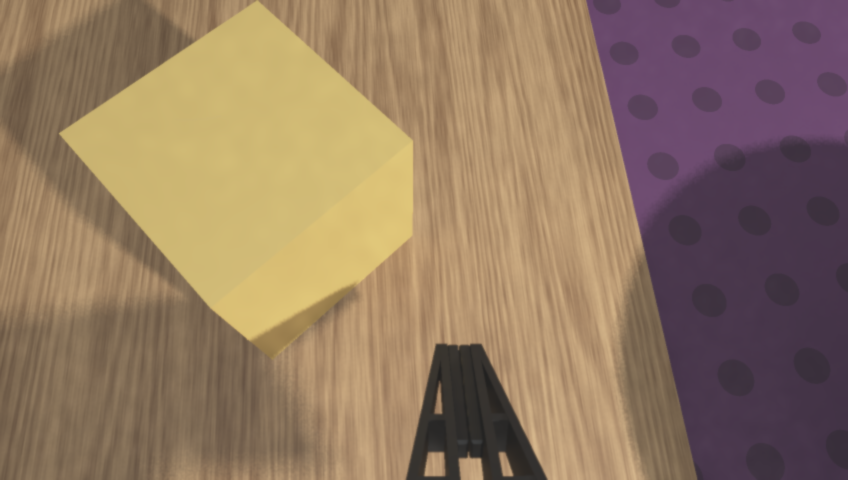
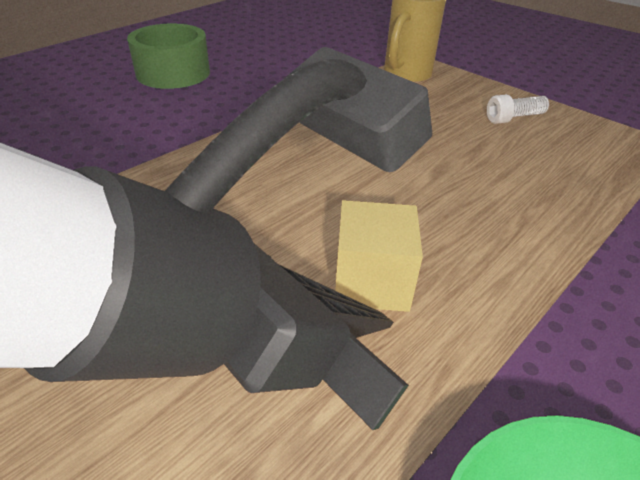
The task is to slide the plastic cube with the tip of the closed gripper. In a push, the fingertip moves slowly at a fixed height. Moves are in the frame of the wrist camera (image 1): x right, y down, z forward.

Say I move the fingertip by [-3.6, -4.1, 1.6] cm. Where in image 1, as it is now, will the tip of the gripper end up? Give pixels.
[307, 174]

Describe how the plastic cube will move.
It slides, and turns counterclockwise by about 15° (seen from above).
